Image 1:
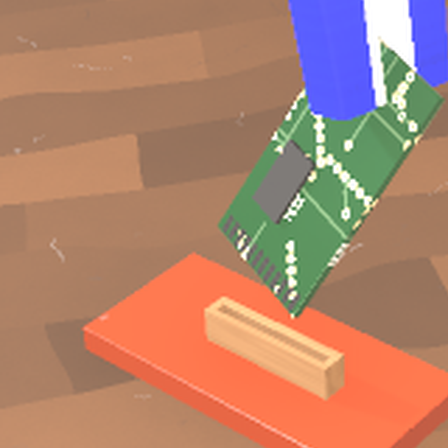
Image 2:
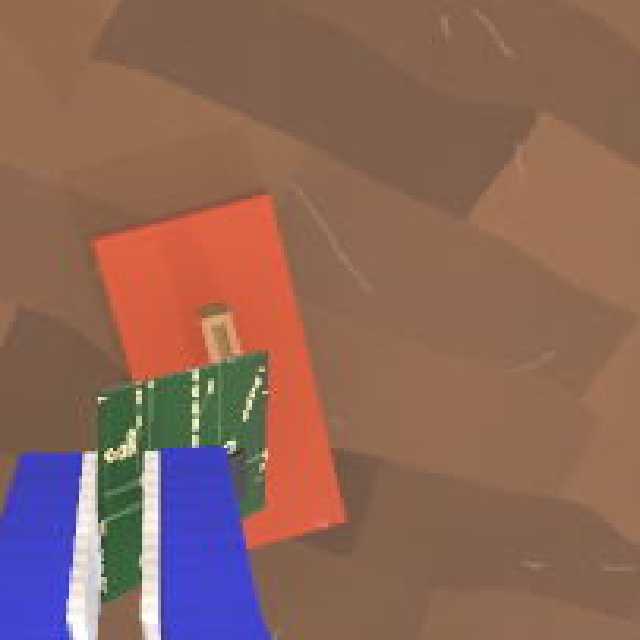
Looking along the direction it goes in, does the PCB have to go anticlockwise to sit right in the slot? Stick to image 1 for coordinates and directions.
Yes
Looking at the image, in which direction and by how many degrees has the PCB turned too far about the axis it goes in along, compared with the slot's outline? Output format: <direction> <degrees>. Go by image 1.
clockwise 13
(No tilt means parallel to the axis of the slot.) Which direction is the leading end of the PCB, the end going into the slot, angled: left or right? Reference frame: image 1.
left
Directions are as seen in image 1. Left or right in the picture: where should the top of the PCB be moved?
Left
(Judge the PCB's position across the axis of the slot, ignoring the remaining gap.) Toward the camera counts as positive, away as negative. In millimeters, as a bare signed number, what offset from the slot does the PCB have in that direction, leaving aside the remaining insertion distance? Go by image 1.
1.1
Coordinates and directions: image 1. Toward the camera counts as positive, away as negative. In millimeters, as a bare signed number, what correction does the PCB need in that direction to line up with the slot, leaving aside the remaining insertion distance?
-1.1
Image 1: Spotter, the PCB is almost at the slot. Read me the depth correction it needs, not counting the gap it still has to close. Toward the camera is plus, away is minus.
-1.1 mm
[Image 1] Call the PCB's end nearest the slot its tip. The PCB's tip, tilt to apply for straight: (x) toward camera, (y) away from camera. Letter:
y
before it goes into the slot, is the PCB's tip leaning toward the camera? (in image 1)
yes
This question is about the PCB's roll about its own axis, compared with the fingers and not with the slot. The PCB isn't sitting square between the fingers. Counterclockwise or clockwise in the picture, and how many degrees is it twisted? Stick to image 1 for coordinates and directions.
Clockwise, 5°
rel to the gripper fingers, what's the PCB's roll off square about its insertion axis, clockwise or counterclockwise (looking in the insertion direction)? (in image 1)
clockwise
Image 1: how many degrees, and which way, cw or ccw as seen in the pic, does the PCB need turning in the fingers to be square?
5° ccw
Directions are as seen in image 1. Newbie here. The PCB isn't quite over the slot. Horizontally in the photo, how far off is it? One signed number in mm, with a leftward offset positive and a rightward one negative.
+2.2 mm
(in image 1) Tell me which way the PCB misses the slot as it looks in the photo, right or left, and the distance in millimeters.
Left, 2.2 millimeters
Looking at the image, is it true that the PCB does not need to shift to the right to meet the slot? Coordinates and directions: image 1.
No
